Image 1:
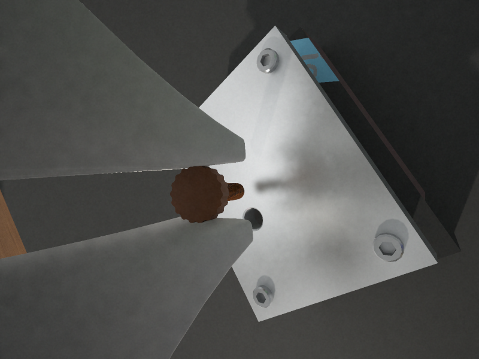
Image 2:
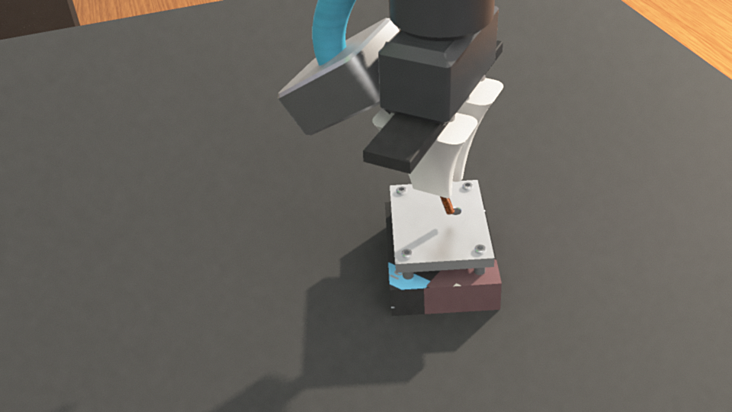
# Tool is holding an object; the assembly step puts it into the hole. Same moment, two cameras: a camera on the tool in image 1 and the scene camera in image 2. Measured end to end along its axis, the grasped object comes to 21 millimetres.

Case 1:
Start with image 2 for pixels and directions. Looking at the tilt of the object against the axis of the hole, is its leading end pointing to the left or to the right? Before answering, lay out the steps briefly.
Leading end at [450, 212]
10 mm back along its center line: [443, 195]
If it were straight, that would be at [450, 194]
The difference has a component of 6.5 px to the left
At about 2.23 px/mm, that's 6.5 / 2.23 = 2.9 mm
Its tail end leans asin(2.9 / 10) = 17° that way, so its leading end points to the right
So: Right

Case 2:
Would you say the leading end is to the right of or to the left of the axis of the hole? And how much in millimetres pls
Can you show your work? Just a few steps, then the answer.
Leading end at [450, 212], hole at [455, 210]
Gap along the axis ≈ 5.0 mm
Pushed straight in, it lands at [450, 220]
Its miss has a component of 5.2 px to the left
Scale that way ≈ 2.16 px/mm
Offset = 5.2 / 2.16 = 2.4 mm
So: 2.4 mm left

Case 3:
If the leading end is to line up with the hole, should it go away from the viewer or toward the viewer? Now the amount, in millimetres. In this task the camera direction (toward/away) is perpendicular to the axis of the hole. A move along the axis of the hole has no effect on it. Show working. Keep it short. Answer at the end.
Image 2: leading end at [450, 212], hole at [455, 210]
Image 1: leading end at [236, 191], hole at [252, 219]
Let g be the gap along the axis, d the offset away from image 2's camera, and s the offset to the right in image 2
s ≈ -2.4 mm
In image 2 it looks -0.6 mm out along the axis: 0.78 g + 0.62 d = -0.6
In image 1 it looks -7.4 mm across the axis (down is positive): 1.0 d + 0.06 s = -7.4
Solving: g = 5.0 mm, d = -7.3 mm
So: 7.3 mm away
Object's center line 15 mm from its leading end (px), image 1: [210, 193]
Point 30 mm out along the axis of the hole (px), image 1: [154, 255]
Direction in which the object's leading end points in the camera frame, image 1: [0.32, 0.02, 0.95]
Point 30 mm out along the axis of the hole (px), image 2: [455, 158]
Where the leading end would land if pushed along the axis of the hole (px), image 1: [248, 189]
